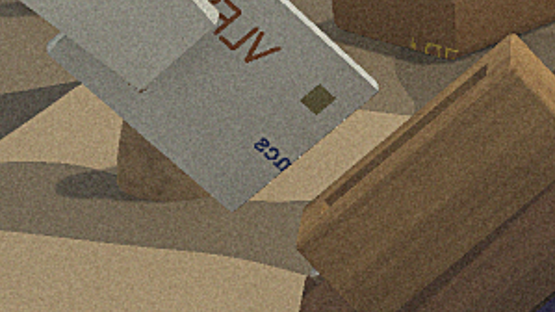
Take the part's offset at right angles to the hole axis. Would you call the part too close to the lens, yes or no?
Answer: No

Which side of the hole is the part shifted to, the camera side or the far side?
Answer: The far side, 12.3 mm.

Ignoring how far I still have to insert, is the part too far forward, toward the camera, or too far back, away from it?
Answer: It's too far back.

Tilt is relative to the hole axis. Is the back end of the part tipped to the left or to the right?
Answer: left

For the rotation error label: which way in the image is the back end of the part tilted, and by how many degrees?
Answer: Left, 4°

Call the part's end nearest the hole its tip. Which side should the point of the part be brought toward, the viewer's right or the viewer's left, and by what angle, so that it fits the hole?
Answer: The viewer's left, 4°

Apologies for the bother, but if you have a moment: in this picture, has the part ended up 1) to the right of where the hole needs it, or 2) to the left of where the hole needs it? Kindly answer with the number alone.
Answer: 2

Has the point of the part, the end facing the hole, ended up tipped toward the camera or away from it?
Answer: Away from it

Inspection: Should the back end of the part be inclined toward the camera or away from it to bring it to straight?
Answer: The back end should be inclined 13° away from the camera.

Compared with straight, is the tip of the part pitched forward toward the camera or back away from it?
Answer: The tip is pitched back away from the camera.
